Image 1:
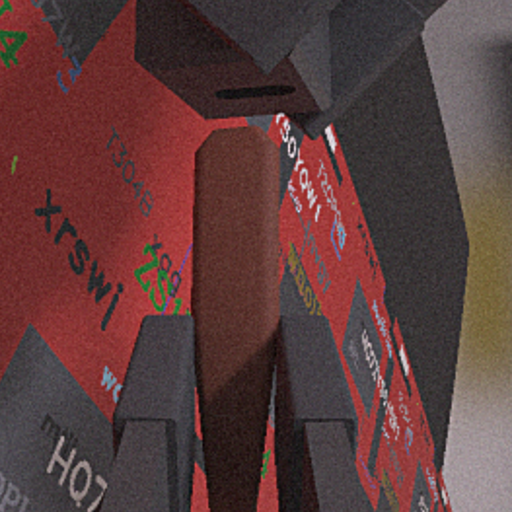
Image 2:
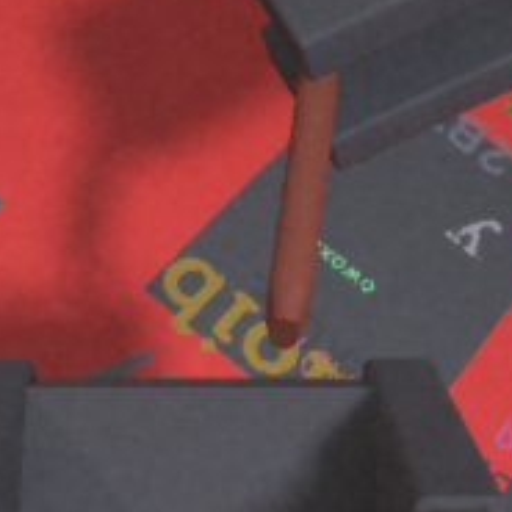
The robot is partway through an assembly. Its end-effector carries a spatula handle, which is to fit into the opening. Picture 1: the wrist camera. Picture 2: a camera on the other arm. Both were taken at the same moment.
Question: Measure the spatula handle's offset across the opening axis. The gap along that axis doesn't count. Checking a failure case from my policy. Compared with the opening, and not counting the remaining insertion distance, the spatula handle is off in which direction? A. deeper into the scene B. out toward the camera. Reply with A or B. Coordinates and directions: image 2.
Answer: A
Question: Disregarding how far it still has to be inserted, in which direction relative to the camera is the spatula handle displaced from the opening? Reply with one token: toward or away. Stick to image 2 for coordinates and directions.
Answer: away
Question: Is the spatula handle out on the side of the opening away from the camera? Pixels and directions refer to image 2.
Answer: Yes
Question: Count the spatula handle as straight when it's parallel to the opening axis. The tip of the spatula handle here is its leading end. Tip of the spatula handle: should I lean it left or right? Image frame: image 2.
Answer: Right.
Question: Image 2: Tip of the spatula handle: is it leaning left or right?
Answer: Left.
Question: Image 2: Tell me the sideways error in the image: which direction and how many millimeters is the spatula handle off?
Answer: Right, 11 mm
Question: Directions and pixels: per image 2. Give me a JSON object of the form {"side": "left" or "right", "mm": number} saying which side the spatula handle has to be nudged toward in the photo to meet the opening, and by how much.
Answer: {"side": "left", "mm": 11}
